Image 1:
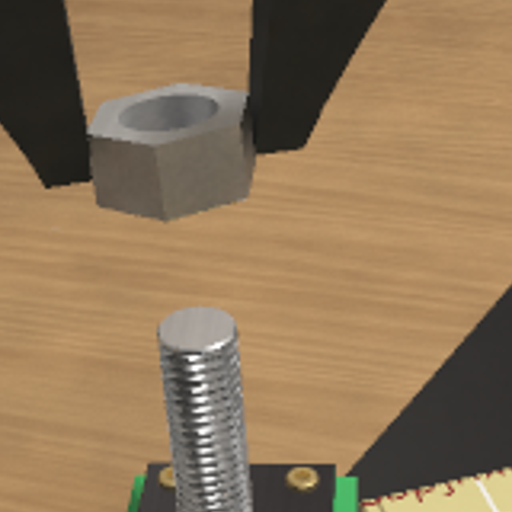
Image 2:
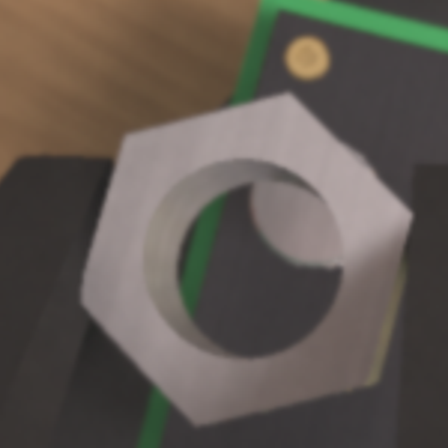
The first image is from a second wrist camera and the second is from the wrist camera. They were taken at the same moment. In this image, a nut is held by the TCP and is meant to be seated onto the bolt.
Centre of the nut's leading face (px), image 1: (178, 186)
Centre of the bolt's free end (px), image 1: (196, 327)
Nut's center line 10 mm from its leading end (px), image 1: (168, 113)
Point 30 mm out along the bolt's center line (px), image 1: (177, 138)
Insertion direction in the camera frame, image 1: [0.09, 0.81, 0.57]
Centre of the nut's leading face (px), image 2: (265, 270)
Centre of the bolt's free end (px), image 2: (314, 202)
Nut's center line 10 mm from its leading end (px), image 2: (242, 258)
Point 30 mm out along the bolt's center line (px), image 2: (273, 183)
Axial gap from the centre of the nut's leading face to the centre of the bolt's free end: 26 mm
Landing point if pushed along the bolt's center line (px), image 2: (303, 268)
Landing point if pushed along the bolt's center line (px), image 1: (195, 352)

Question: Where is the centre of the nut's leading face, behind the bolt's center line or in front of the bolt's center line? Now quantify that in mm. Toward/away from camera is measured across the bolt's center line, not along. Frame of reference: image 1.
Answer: 6 mm in front

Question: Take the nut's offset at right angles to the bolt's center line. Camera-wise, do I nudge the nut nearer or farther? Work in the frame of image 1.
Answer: farther

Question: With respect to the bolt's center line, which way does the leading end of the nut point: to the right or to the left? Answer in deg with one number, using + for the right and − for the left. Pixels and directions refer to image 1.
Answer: 2

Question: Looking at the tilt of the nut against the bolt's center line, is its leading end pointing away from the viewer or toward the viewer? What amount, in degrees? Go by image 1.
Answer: 5 deg toward

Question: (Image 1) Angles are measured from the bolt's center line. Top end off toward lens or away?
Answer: away

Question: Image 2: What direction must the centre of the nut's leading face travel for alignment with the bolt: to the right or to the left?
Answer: Right

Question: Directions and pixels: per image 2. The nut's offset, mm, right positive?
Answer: -1 mm
